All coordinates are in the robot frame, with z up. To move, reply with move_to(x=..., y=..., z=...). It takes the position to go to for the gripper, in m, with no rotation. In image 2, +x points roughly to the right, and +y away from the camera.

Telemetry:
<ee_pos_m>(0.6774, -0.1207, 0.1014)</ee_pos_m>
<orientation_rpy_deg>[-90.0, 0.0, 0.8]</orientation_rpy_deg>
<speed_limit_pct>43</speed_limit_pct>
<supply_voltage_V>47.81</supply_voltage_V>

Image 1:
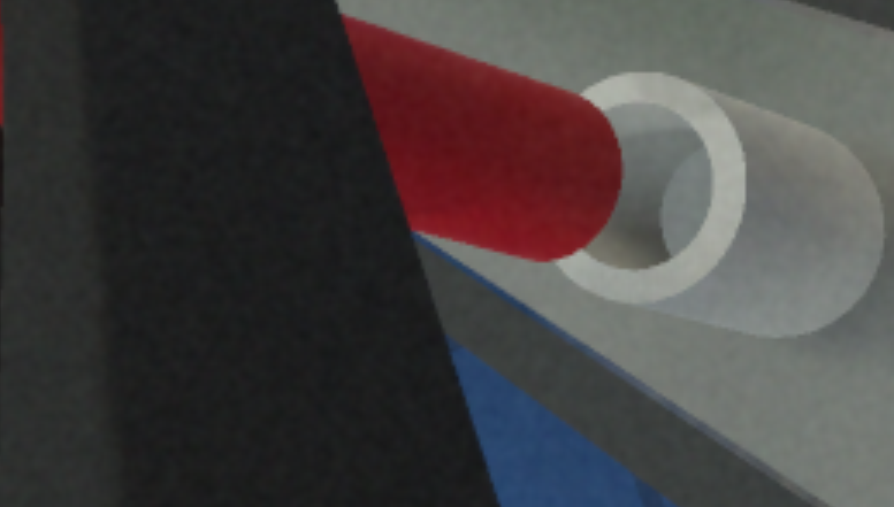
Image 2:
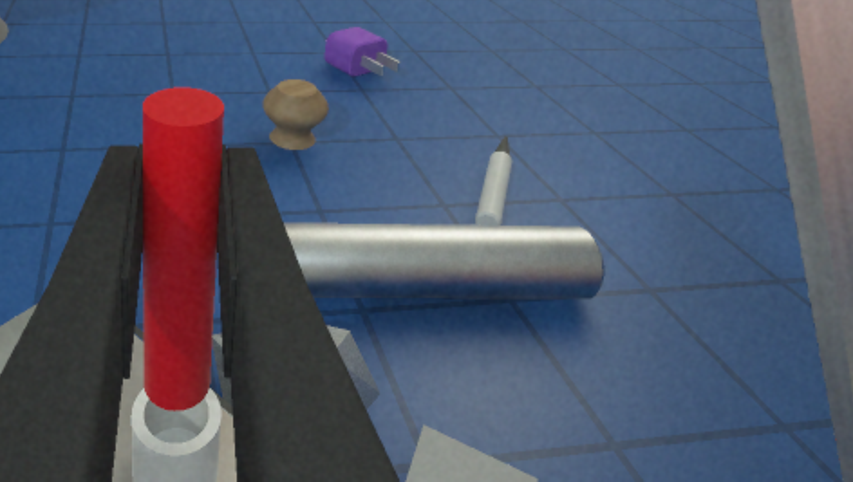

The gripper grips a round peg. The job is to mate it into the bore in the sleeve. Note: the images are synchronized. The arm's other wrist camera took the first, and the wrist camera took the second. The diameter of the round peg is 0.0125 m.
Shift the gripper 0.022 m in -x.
move_to(x=0.6554, y=-0.1207, z=0.1014)
